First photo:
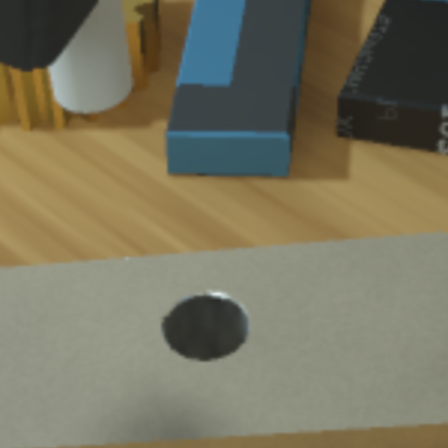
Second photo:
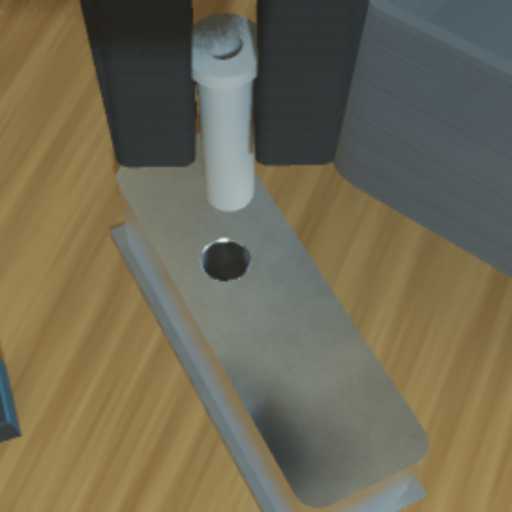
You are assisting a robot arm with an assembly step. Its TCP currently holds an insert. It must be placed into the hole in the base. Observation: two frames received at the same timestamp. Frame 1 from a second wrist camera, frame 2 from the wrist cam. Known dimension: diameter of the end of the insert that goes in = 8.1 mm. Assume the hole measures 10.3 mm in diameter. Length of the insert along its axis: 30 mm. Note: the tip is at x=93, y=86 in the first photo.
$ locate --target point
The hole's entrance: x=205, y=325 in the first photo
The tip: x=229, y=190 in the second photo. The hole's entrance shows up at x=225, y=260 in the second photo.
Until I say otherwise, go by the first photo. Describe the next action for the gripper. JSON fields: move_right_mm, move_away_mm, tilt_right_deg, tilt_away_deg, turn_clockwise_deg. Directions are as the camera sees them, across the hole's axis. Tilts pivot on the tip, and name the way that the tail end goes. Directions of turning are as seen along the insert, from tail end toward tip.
{"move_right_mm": 9.9, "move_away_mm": -4.5, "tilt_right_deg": 2, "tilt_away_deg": -3, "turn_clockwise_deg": 0}
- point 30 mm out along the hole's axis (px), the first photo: x=196, y=138
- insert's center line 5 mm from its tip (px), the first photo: x=86, y=45
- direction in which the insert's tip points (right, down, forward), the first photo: [0.18, 0.59, 0.79]
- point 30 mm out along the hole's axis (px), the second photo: x=224, y=158
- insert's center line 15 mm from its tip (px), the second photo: x=227, y=126
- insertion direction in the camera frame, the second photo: [0.02, 0.38, 0.93]
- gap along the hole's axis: 34 mm
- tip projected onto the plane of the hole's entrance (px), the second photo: x=229, y=303
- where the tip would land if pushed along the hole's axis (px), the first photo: x=122, y=305
